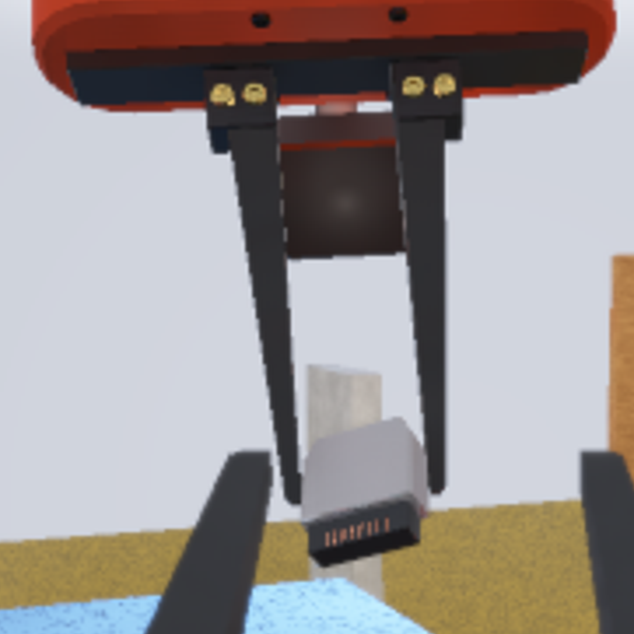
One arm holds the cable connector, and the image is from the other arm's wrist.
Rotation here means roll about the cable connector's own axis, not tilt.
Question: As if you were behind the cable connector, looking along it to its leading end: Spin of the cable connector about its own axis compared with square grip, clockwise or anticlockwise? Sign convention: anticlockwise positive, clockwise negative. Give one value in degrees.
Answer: -24
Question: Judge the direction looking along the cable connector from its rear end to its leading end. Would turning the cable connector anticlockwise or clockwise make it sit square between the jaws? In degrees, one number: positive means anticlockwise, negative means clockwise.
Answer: 24
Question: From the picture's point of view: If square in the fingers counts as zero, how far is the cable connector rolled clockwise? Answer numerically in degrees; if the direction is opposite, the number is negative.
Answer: -24
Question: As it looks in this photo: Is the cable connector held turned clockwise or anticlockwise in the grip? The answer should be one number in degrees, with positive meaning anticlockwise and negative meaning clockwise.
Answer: 24
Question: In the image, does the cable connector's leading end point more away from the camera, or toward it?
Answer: Toward
